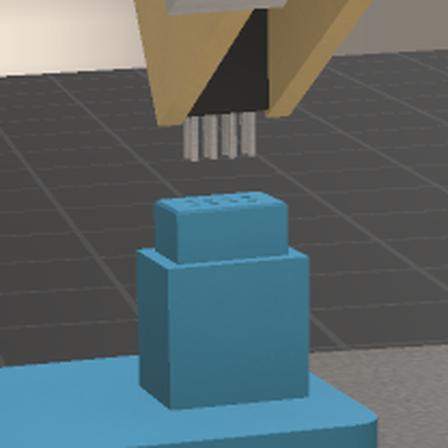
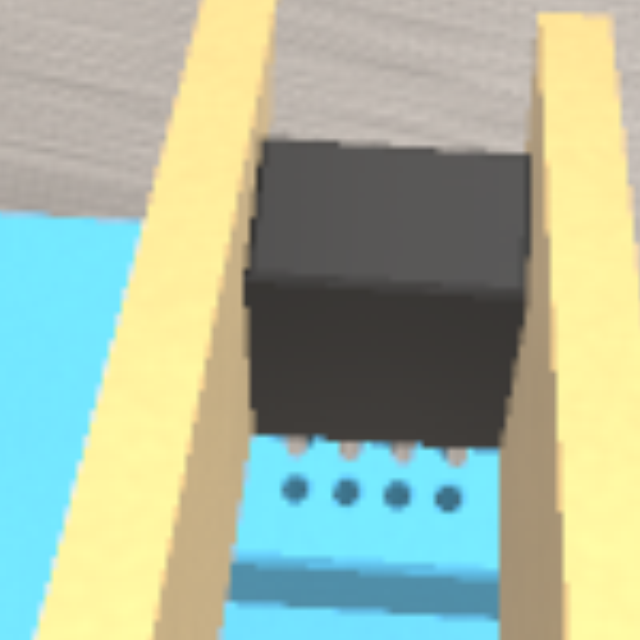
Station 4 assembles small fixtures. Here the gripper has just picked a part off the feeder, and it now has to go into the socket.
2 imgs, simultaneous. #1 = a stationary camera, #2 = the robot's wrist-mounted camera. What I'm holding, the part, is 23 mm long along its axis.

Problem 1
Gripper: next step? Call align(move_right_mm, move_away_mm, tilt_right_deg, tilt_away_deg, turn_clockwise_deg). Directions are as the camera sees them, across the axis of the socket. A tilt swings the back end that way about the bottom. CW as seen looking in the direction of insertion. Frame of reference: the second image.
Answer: align(-0.1, -0.1, 0, 0, 0)
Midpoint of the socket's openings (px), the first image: (220, 200)
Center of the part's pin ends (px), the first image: (220, 156)
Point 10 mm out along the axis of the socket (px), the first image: (218, 124)
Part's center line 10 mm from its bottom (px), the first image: (218, 79)
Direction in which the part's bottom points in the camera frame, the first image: [0.06, 0.97, 0.23]
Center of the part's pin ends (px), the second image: (378, 424)
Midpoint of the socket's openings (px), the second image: (373, 467)
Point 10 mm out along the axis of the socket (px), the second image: (378, 393)
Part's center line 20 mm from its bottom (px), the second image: (389, 249)
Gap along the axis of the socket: 5.8 mm
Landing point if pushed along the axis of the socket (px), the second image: (375, 466)
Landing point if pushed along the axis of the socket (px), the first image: (220, 200)
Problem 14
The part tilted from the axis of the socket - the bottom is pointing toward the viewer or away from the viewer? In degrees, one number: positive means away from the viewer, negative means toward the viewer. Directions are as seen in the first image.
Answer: 0
